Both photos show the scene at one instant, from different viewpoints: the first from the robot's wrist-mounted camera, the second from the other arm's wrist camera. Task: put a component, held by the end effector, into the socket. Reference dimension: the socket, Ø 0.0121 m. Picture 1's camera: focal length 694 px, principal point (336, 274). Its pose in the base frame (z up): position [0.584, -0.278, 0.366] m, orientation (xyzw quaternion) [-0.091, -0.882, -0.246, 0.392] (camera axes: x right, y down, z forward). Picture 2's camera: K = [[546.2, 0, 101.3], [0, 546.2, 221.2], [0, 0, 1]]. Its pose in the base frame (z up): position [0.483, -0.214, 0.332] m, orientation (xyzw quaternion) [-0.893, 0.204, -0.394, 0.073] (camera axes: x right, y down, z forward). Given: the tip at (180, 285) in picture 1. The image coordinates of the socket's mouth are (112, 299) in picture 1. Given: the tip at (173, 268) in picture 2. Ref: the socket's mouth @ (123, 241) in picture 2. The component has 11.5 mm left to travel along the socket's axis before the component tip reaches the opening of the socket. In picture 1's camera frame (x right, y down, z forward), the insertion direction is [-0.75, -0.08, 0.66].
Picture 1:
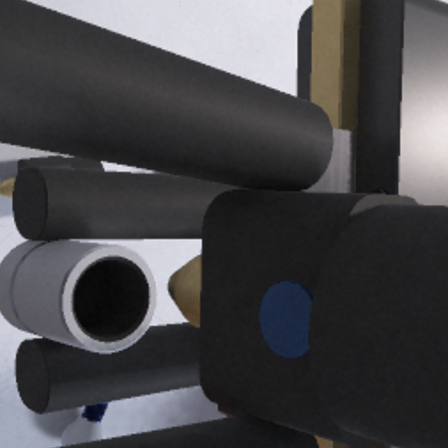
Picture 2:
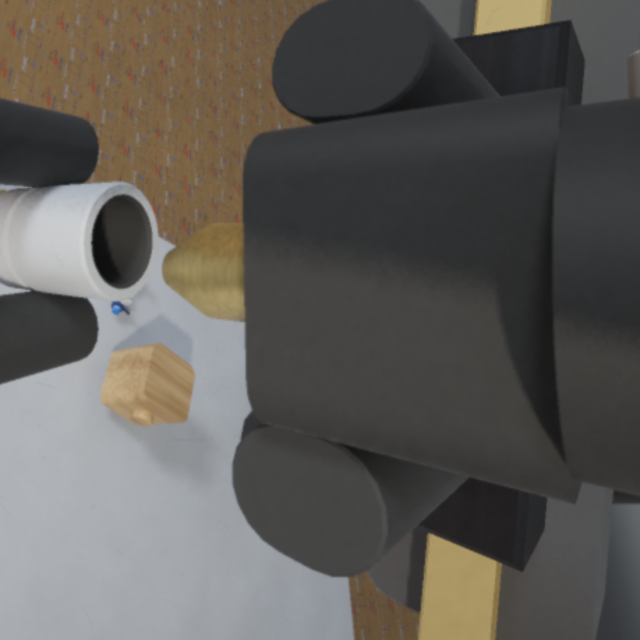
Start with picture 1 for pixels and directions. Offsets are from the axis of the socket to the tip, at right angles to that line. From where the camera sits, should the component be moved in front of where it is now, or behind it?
in front

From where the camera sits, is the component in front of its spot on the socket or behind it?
behind

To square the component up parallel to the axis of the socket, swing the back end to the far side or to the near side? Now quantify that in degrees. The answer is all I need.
3 deg to the near side

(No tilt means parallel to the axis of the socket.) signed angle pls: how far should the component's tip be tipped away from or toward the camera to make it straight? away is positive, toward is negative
+3°
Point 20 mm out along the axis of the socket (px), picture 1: (192, 314)
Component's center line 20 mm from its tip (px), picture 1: (279, 302)
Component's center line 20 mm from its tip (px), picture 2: (344, 277)
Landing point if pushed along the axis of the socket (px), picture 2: (103, 263)
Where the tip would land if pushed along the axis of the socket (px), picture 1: (136, 279)

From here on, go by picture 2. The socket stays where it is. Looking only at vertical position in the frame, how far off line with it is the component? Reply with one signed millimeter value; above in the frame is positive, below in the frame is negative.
-3.1 mm

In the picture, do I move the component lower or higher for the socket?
Move it higher in the picture.
